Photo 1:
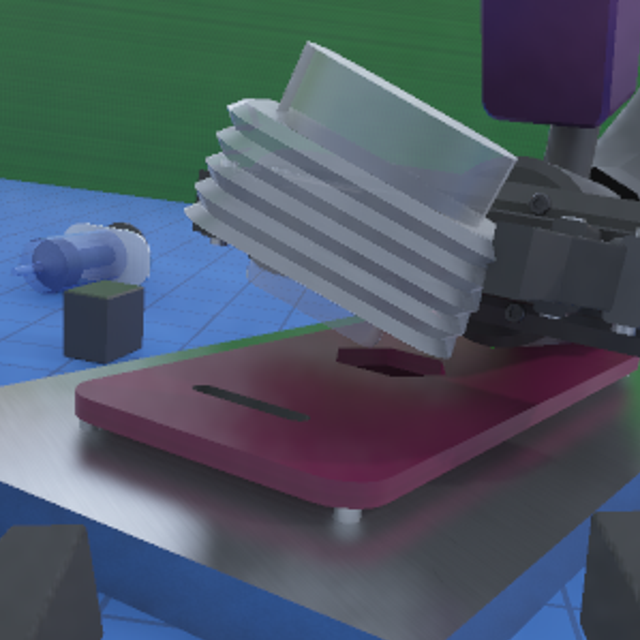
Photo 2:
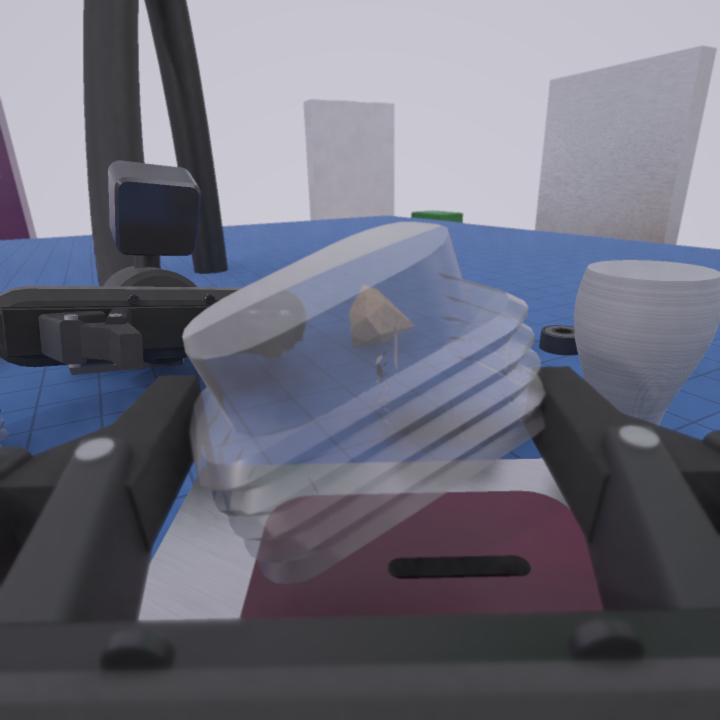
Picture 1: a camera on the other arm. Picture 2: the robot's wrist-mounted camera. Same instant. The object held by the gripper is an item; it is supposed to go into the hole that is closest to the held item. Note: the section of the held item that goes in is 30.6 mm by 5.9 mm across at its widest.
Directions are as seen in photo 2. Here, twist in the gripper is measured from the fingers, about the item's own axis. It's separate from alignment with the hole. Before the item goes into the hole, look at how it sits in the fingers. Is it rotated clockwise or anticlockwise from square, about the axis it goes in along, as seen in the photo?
It's rotated anticlockwise from square.
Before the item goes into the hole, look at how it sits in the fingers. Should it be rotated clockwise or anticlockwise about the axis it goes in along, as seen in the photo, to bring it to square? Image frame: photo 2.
It should be rotated clockwise.
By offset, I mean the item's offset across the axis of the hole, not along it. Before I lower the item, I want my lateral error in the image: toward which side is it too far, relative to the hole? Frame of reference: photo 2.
The left.
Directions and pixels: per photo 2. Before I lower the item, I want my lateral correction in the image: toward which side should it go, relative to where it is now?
The right.
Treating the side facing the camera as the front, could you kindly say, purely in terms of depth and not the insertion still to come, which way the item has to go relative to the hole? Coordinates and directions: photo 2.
Toward the back
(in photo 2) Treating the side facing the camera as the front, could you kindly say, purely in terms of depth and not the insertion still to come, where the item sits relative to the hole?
In front of it
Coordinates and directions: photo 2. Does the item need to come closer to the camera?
No.
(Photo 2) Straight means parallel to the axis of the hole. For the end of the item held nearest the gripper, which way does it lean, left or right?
left
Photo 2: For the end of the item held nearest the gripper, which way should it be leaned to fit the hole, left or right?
right
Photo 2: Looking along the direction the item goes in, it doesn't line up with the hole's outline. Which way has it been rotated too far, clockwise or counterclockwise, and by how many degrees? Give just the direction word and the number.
counterclockwise 22
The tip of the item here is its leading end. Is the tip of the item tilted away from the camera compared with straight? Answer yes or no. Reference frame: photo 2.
yes
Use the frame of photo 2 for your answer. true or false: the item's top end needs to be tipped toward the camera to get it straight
false
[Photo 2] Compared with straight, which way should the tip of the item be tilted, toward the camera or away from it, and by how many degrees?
Toward the camera, 10°
